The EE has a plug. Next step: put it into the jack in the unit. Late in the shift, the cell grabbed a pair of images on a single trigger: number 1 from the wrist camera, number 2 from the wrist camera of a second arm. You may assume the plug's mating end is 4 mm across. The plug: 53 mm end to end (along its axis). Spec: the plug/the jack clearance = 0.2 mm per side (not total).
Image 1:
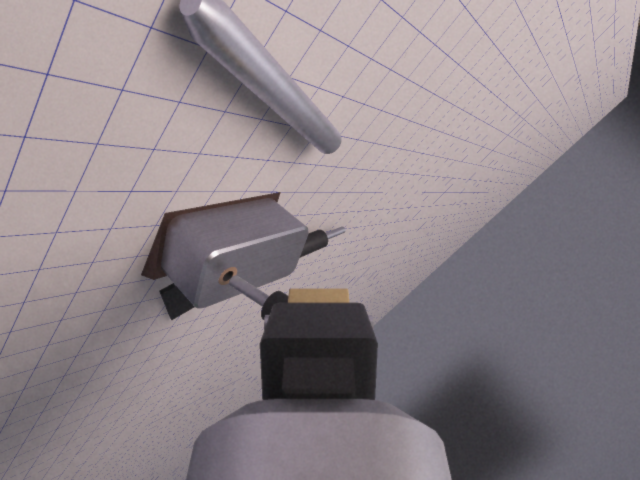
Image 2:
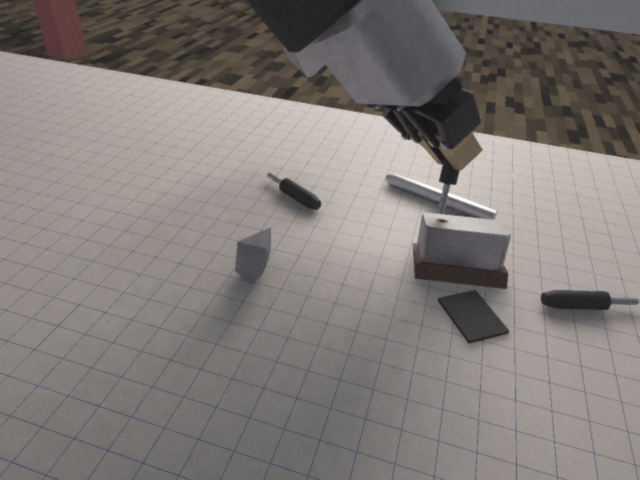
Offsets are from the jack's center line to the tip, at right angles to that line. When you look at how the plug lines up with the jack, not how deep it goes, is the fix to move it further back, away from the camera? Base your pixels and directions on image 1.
Yes

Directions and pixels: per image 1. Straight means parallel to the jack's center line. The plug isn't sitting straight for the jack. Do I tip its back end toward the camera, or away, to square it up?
Away

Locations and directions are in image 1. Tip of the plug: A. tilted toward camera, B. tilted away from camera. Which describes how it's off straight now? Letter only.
B

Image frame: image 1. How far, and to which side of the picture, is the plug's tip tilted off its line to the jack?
10.0° to the left

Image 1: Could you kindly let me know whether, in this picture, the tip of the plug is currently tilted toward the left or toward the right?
The tip is tilted toward the left.
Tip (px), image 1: (232, 279)
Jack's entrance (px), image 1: (228, 276)
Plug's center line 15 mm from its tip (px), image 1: (265, 301)
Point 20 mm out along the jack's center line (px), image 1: (265, 313)
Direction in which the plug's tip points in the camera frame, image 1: [-0.78, -0.39, 0.48]
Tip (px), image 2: (440, 213)
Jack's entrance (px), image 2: (442, 220)
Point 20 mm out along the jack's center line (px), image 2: (448, 188)
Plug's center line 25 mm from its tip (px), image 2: (450, 171)
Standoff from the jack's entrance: 3.8 mm
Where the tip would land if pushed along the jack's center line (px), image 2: (439, 219)
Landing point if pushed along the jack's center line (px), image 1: (225, 272)

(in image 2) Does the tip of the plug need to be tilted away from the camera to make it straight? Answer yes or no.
yes
